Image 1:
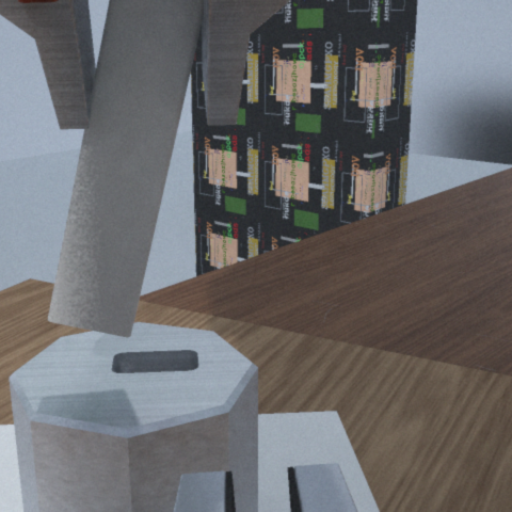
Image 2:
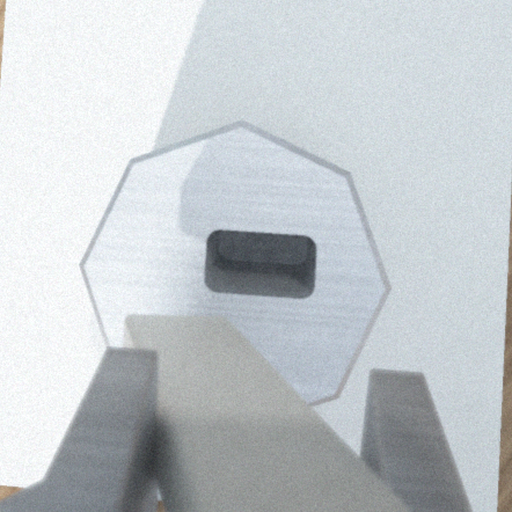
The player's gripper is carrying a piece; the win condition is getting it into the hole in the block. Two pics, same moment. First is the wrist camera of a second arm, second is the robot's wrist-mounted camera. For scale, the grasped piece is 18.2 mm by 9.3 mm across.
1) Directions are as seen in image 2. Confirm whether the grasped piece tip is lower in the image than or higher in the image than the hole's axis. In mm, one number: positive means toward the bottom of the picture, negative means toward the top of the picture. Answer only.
11.1

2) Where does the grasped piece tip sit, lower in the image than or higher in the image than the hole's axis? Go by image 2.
Lower

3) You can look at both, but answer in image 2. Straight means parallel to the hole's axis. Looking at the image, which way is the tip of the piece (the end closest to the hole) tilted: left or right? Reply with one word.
left

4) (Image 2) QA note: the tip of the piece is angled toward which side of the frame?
Left

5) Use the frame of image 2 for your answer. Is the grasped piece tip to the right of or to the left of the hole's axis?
Left

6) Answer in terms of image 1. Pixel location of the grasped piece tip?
(91, 322)

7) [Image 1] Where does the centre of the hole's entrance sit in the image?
(155, 361)

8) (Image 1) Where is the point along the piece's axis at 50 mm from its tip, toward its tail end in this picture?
(138, 96)

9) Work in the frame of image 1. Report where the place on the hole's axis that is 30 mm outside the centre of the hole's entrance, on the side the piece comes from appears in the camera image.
(150, 242)

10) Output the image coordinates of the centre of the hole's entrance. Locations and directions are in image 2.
(260, 264)

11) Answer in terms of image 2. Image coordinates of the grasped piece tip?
(176, 342)

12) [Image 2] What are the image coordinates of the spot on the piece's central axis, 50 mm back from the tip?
(238, 449)

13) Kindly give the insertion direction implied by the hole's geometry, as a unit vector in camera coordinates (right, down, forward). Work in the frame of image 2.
[0.08, 0.05, 1.00]

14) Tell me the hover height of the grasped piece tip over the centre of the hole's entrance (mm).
15.7 mm

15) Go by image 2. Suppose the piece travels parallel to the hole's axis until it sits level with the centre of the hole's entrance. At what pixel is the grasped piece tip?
(186, 322)

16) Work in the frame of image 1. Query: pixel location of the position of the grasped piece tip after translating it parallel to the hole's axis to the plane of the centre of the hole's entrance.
(95, 386)
